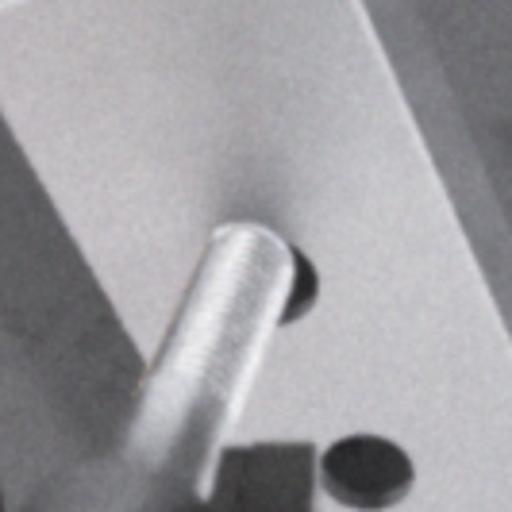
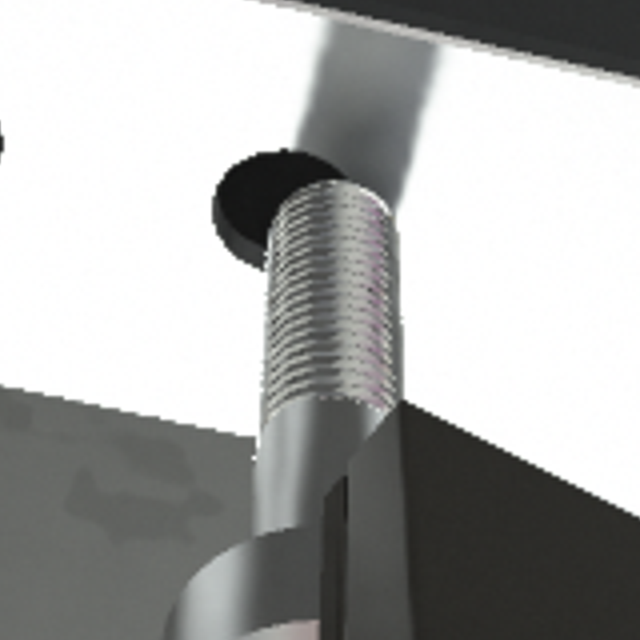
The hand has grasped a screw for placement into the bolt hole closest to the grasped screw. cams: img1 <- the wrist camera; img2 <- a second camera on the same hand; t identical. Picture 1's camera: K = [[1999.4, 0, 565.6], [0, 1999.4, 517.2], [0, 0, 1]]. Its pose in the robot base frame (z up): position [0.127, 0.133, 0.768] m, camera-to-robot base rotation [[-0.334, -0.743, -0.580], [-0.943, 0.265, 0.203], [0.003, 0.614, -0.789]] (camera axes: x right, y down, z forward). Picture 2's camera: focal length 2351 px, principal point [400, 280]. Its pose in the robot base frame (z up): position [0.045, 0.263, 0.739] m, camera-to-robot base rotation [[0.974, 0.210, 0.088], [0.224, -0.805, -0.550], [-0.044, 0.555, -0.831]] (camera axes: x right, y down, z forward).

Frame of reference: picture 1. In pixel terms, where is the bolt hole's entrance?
[267, 282]
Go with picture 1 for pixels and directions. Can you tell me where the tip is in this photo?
[248, 262]
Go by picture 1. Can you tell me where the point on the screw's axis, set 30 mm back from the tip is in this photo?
[161, 467]
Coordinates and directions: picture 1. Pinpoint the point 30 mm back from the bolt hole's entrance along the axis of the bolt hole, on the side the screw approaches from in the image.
[221, 492]
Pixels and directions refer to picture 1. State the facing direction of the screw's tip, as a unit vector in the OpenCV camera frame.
[0.09, -0.60, 0.80]
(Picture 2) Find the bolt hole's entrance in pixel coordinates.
[285, 213]
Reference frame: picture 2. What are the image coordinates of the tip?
[334, 236]
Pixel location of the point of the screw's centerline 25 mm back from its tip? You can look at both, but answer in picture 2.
[330, 474]
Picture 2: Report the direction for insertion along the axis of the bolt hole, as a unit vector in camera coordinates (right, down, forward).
[0.04, -0.56, 0.83]
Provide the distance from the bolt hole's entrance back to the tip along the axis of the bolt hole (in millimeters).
1 mm
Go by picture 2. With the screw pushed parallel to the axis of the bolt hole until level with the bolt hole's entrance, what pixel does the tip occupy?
[336, 222]
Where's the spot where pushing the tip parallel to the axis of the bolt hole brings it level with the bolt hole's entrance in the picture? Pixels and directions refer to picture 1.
[250, 253]
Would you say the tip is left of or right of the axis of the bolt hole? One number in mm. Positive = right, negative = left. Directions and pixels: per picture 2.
+3
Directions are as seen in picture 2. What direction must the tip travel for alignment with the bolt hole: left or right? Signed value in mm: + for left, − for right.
+3
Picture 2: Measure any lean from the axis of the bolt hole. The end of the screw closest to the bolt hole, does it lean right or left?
It leans left.
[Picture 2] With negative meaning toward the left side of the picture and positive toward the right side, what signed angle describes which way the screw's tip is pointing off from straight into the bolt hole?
-3°
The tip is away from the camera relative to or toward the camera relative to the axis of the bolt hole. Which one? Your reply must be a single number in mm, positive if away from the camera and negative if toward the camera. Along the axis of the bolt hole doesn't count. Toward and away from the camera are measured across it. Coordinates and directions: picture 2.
0
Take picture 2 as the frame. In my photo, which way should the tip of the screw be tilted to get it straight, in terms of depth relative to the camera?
Toward the camera
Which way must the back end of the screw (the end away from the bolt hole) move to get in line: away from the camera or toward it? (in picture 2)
Away from the camera
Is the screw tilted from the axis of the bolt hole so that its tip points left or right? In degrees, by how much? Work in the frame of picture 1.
right, 5°
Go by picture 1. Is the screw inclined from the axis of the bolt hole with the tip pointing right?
yes
